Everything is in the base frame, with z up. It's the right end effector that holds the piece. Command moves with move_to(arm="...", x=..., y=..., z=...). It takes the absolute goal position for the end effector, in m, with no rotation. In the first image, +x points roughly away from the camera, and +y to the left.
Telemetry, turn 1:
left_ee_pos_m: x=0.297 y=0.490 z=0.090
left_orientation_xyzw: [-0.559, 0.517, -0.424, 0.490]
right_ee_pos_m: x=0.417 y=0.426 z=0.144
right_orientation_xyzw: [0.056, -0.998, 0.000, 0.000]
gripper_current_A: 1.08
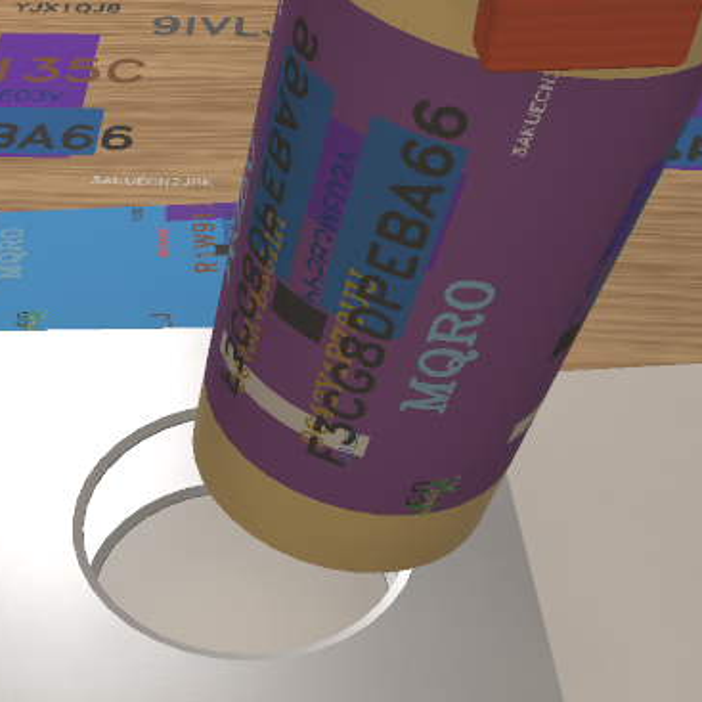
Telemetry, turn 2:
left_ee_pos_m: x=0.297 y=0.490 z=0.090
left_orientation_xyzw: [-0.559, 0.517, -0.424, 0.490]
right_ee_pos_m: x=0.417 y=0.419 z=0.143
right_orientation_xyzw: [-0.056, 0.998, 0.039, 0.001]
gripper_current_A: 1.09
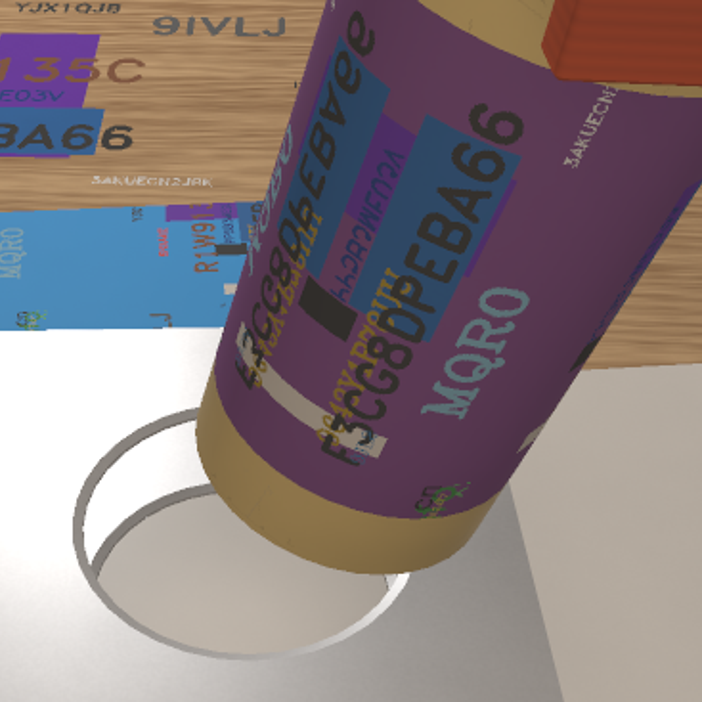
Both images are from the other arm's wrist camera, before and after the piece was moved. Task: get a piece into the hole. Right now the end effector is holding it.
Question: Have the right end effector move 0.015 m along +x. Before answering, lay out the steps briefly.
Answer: Now at x=0.417 y=0.419 z=0.143
Move by x=0.015 y=0.000 z=0.000
x: 0.417 + 0.015 = 0.432
y: 0.419 + 0.000 = 0.419
z: 0.143 + 0.000 = 0.143
So: move_to(arm="right", x=0.432, y=0.419, z=0.143)
